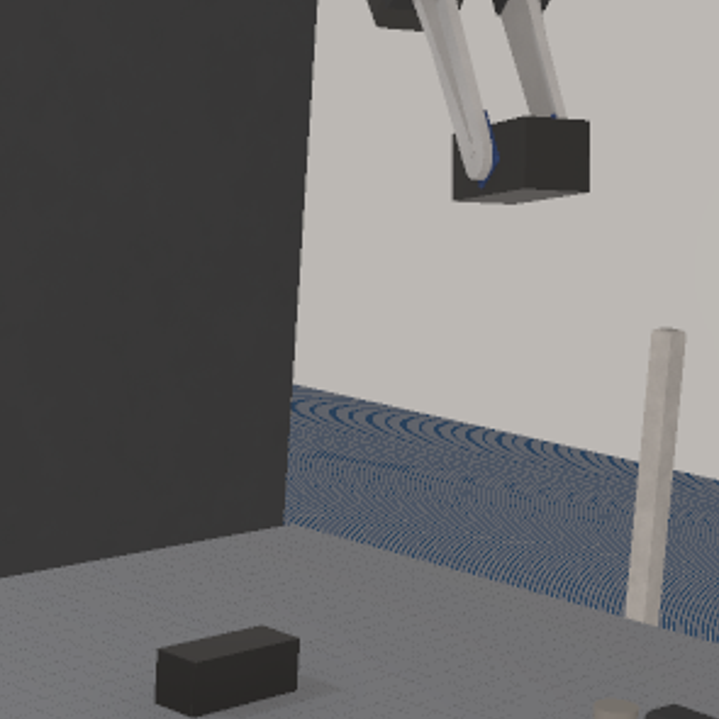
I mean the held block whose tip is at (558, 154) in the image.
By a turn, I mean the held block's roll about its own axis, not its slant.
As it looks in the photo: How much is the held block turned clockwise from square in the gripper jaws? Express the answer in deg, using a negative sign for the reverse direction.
+2
